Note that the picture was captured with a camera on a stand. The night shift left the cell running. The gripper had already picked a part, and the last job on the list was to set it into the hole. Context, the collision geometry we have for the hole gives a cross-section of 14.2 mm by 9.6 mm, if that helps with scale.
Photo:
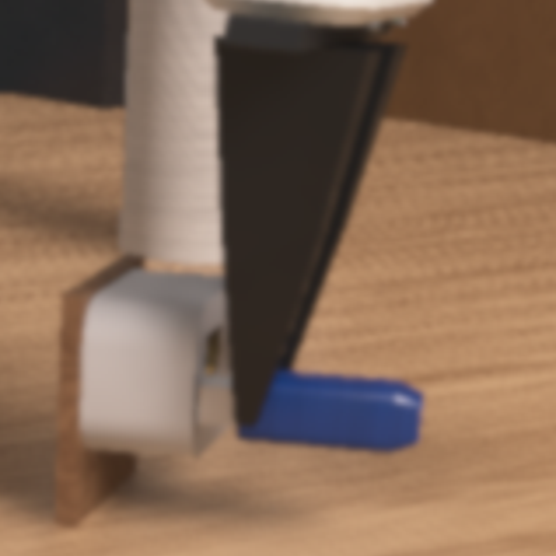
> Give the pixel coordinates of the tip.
(201, 400)

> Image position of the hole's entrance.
(212, 352)

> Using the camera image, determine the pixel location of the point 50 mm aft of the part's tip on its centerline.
(420, 418)

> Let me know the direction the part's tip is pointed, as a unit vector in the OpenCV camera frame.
[-0.96, -0.11, 0.24]

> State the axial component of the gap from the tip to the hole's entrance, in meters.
0.0010 m

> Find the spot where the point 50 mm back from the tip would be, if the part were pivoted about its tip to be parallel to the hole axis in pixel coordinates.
(418, 417)

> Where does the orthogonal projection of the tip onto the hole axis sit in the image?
(216, 352)

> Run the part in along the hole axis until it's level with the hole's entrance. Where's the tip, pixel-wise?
(197, 399)

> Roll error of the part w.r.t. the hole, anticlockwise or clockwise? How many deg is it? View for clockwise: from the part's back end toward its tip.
Hard to tell from this view: somewhere between 25 degrees clockwise and 3 degrees anticlockwise. A closer look or another angle would help.

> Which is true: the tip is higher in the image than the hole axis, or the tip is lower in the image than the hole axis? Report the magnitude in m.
lower, 0.0113 m

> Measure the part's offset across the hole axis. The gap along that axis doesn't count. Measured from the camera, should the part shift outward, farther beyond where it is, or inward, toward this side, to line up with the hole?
Outward

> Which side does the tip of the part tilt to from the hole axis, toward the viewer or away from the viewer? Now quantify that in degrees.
toward, 7 degrees
